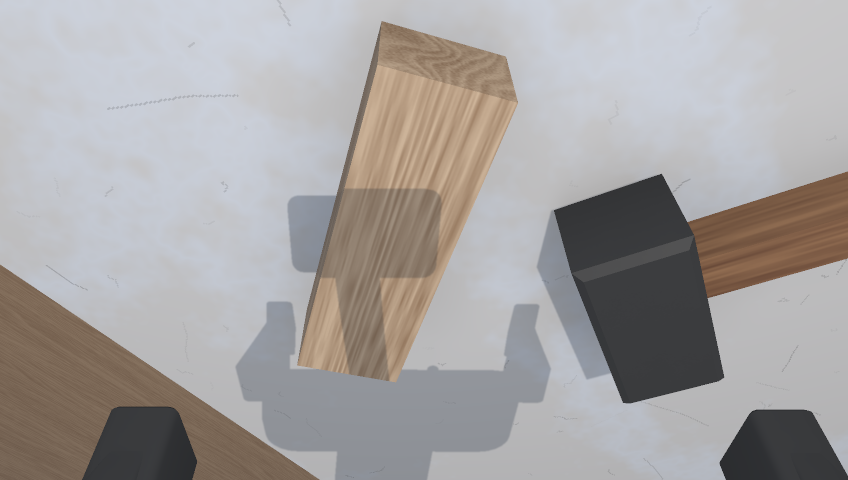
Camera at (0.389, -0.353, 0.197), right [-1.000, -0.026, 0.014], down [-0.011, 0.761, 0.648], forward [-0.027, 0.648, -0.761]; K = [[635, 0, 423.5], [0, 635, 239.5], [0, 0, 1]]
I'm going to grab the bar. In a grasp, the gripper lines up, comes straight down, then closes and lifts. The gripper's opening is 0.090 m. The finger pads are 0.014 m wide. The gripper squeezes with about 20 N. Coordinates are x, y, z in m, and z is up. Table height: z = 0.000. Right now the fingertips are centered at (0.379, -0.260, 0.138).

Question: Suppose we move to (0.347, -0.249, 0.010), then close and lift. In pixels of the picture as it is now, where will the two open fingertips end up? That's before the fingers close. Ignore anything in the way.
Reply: (398, 111) and (668, 116)

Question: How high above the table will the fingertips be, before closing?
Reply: 0.010 m

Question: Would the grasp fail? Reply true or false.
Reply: true
